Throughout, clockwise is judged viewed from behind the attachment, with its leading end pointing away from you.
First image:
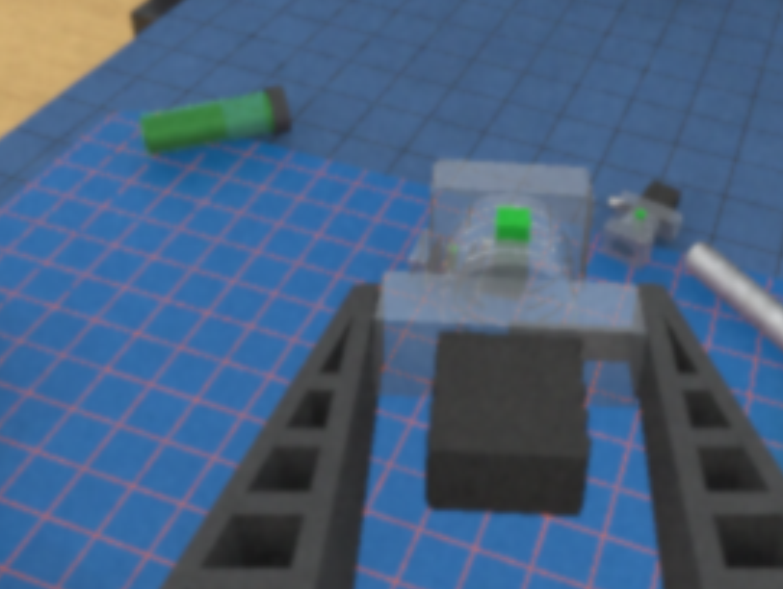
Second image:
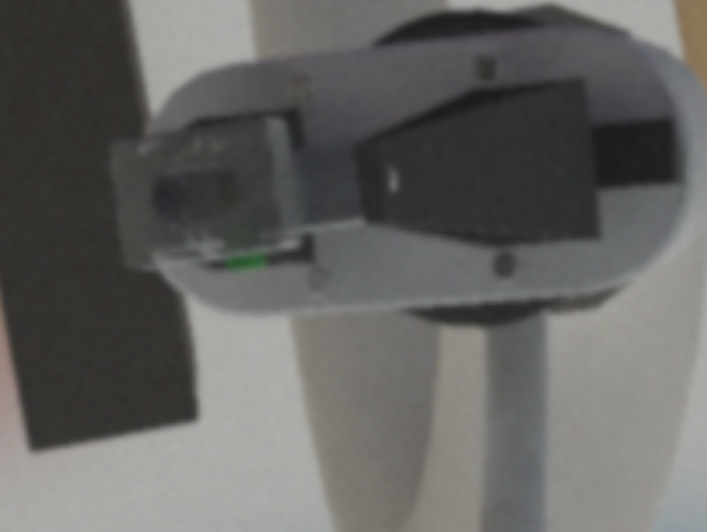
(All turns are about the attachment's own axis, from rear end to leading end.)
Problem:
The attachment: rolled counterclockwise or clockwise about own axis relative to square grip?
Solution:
Clockwise

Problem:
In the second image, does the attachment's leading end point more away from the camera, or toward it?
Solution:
Toward
